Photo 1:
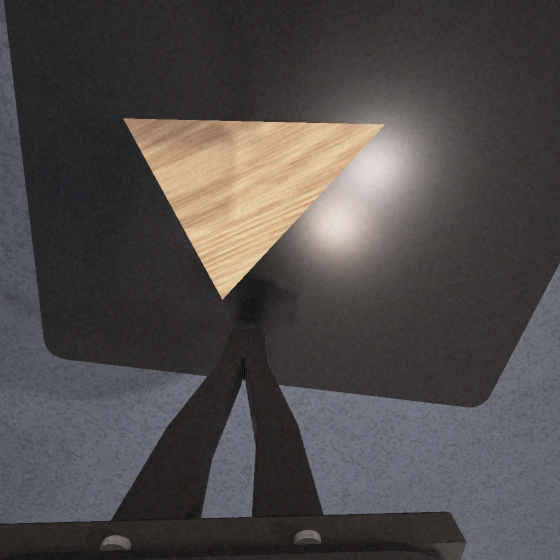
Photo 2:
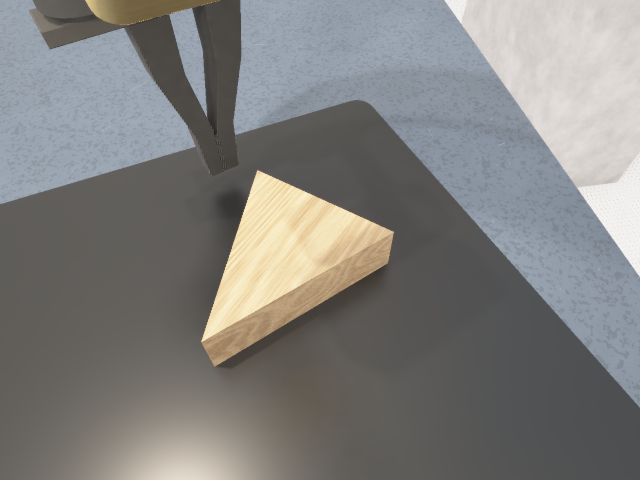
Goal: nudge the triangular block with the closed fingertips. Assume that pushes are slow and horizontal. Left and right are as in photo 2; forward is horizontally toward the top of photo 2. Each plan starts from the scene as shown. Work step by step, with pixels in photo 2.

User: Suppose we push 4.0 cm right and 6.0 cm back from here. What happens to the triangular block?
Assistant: Center of mass: (289, 255)
Path: (220, 164) to (296, 261)
Looking along the push, its line passes 0.1 cm left of the center of mass.
The fingertip meets that side 48° from head-on, so it slides along it, and the force ends up left of the center of mass.
That turns it clockwise.
Answer: It slides, and turns clockwise by about 40° (seen from above).

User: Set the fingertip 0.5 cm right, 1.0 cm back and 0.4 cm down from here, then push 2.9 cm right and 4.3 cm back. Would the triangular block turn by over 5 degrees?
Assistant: Center of mass: (289, 255)
Path: (230, 184) to (284, 254)
The line of the push goes through the center of mass.
The fingertip meets that side 48° from head-on, so it slides along it, and the force ends up left of the center of mass.
That turns it clockwise.
Answer: Yes

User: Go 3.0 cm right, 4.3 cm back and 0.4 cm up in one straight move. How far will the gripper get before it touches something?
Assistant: Path of the gripper's tip: (220, 164) to (273, 224)
Height above the table: 1.2 cm to 1.6 cm
After 2.0 cm, a finger hits the triangular block at (257, 171).
Answer: About 2.0 cm

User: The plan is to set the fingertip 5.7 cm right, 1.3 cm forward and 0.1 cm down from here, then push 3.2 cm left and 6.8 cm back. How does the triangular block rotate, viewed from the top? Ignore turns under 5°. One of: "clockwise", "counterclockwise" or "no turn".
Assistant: Center of mass: (289, 255)
Path: (333, 147) to (262, 253)
Looking along the push, its line passes 1.1 cm right of the center of mass.
Pushing on the right turns it counterclockwise.
Answer: counterclockwise

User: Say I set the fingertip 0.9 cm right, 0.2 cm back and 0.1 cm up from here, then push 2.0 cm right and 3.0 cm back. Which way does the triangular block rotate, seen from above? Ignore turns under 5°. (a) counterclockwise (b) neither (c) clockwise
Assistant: Center of mass: (289, 255)
Path: (237, 164) to (274, 210)
Looking along the push, its line passes 0.7 cm left of the center of mass.
Pushing on the left turns it clockwise.
Answer: c
